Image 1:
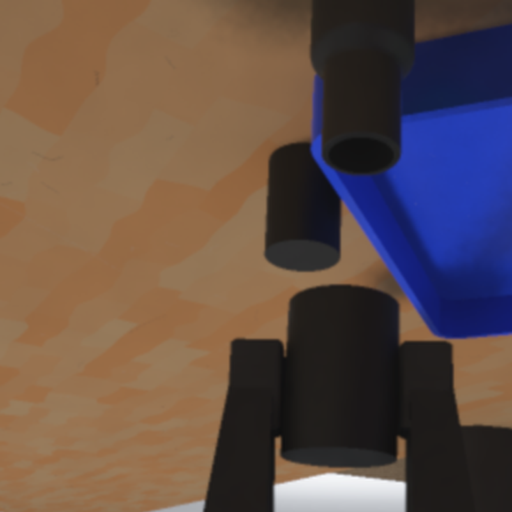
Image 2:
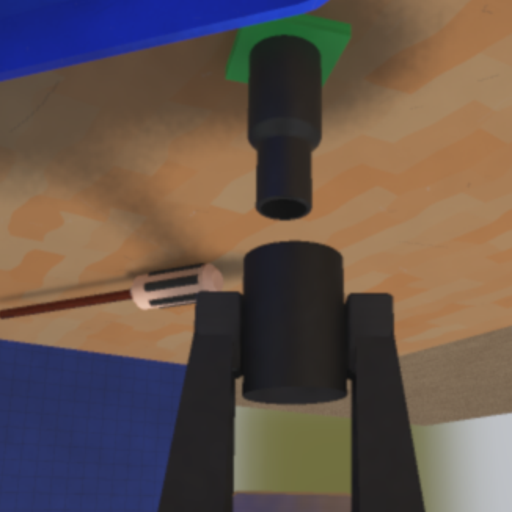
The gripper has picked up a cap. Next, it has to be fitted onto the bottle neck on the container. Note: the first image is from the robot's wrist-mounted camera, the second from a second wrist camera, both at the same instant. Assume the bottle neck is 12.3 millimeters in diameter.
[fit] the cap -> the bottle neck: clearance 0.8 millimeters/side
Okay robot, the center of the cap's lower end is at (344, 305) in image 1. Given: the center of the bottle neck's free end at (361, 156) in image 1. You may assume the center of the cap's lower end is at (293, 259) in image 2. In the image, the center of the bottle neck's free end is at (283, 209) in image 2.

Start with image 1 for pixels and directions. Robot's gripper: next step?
Move the cap 2.3 mm right and 16.7 mm closer to the camera. Then slide it straight on.
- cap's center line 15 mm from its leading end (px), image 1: (341, 391)
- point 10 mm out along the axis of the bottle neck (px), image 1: (360, 215)
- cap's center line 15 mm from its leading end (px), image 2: (294, 336)
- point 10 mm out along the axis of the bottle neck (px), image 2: (283, 252)
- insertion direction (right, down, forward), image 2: [0.00, -0.97, 0.26]
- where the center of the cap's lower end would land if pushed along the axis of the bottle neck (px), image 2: (293, 172)
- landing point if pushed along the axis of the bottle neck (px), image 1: (346, 207)
